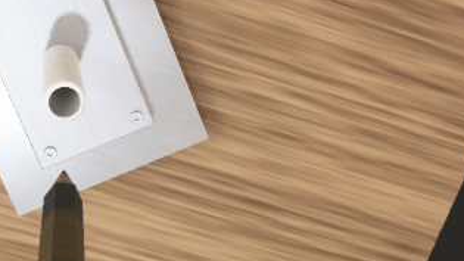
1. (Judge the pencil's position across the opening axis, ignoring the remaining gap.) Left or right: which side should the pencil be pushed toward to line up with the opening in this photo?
right
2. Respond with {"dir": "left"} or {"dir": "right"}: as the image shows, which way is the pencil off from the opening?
{"dir": "left"}
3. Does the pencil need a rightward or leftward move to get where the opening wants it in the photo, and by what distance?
Rightward, 2 mm
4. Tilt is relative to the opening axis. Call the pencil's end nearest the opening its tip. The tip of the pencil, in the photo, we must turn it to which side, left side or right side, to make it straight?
left
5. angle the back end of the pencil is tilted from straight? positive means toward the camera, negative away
+6°
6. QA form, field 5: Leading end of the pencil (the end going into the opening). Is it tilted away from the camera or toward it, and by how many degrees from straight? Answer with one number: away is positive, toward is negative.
6°
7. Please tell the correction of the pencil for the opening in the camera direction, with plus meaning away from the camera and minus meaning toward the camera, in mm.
+10 mm
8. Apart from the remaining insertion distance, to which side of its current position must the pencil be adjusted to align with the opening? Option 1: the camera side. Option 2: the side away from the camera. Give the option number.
2
